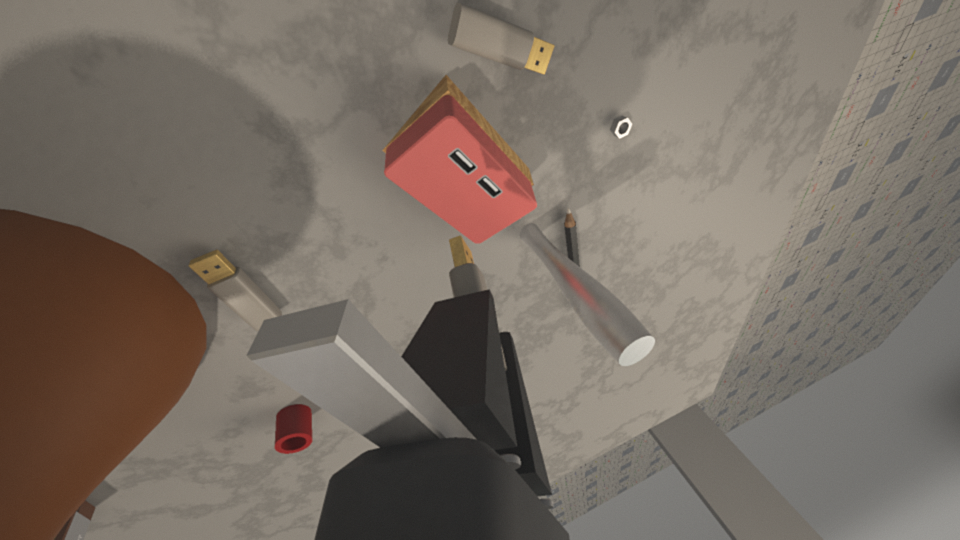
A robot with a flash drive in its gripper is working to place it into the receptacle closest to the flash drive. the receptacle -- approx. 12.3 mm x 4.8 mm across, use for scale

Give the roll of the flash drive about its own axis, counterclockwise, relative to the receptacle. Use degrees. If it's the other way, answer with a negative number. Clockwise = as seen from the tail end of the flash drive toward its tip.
-21
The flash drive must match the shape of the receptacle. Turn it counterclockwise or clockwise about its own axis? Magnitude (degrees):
21° counterclockwise
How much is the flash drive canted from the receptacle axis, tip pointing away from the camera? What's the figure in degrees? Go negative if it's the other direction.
-8
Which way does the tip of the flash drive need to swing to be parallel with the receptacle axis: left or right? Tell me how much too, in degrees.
6° right
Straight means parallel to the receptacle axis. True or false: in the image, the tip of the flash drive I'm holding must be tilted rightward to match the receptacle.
True
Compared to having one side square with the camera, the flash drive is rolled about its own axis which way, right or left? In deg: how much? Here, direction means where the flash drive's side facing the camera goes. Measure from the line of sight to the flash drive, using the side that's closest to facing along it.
12° left
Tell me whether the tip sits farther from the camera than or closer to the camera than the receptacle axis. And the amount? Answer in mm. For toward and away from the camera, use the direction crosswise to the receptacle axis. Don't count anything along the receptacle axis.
2.7 mm farther
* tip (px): (460, 245)
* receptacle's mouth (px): (463, 161)
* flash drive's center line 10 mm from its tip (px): (465, 269)
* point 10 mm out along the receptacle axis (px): (464, 176)
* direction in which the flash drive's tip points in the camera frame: [-0.22, -0.85, 0.49]
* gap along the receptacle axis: 45.0 mm
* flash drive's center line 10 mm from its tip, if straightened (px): (462, 267)
